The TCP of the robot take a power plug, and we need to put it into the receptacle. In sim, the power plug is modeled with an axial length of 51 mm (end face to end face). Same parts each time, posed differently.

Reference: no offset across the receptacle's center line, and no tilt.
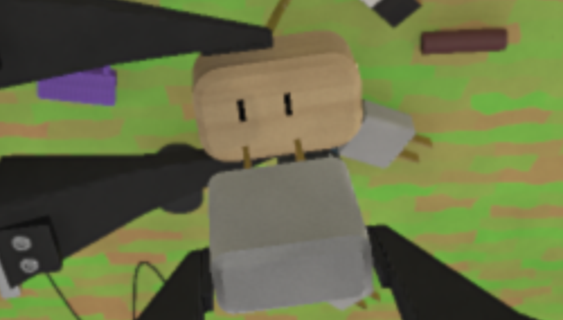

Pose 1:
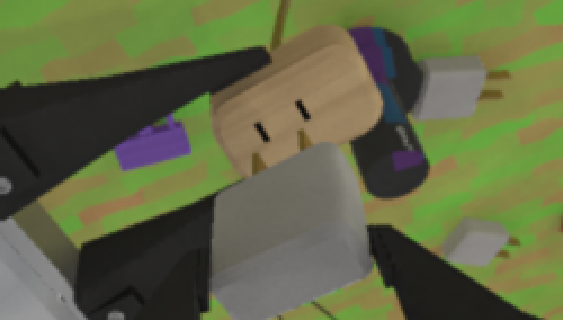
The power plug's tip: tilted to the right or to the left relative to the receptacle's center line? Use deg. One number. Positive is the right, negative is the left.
5

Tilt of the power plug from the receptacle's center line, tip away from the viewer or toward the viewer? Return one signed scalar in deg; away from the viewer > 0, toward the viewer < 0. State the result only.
-1

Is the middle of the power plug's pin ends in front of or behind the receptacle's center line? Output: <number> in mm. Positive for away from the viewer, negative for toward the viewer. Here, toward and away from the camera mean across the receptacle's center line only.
-4.8

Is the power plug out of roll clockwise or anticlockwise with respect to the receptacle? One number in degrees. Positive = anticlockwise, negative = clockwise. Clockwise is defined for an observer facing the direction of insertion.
1

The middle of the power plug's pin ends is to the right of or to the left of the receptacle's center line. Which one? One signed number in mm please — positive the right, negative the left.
-1.5
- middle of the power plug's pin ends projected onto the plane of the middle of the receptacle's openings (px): (273, 107)
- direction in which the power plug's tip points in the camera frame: [-0.01, -0.63, 0.78]

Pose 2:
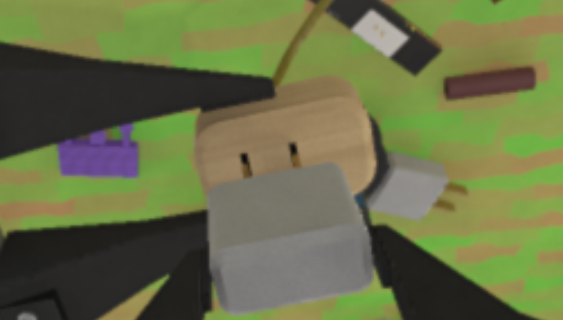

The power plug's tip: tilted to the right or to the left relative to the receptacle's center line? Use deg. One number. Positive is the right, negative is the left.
-1

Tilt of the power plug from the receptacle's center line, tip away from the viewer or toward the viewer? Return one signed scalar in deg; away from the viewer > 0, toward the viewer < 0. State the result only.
2

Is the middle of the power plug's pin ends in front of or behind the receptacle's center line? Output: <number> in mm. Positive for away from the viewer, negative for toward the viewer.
0.0

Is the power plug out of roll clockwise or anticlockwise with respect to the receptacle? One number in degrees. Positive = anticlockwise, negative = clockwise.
-2

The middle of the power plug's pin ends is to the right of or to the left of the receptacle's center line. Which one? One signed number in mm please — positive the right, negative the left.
0.0
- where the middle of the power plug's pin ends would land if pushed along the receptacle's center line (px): (270, 159)
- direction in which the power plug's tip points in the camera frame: [-0.08, -0.51, 0.85]

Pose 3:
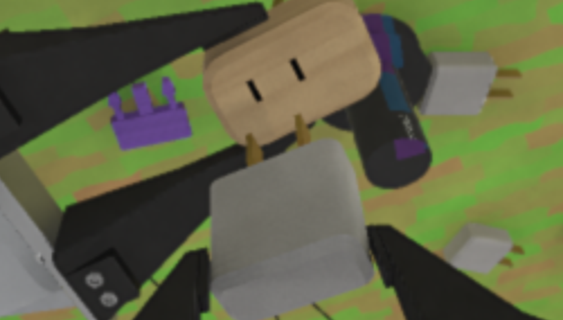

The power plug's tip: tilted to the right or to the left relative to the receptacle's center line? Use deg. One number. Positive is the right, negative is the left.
2

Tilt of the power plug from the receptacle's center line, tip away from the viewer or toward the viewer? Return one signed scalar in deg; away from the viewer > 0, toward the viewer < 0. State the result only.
-11

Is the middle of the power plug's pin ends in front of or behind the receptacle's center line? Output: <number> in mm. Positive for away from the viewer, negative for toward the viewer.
3.0

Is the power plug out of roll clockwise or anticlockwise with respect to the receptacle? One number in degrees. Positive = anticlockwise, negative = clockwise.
-1

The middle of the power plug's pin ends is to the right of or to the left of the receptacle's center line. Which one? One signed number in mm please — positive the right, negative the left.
-1.6
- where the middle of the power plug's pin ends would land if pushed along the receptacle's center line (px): (271, 92)
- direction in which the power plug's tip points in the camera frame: [-0.05, -0.72, 0.69]

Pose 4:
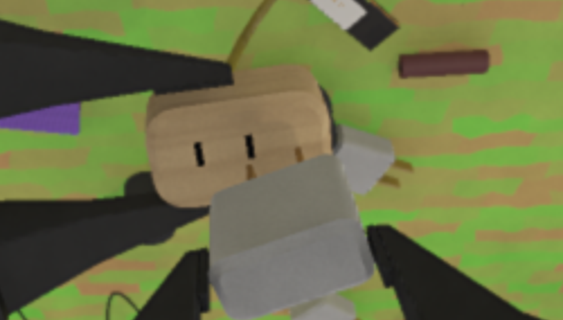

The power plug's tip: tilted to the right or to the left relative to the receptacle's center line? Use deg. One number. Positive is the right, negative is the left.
2

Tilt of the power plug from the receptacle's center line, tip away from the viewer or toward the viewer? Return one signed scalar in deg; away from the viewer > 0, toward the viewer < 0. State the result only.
5

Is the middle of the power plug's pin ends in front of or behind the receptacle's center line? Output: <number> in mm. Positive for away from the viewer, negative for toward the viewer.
5.5

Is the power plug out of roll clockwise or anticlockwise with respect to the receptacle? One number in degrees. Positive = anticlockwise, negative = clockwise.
13

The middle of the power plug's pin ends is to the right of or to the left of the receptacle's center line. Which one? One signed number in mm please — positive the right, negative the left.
12.1
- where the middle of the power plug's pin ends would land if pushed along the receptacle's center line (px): (275, 161)
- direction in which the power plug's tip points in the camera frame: [-0.05, -0.54, 0.84]
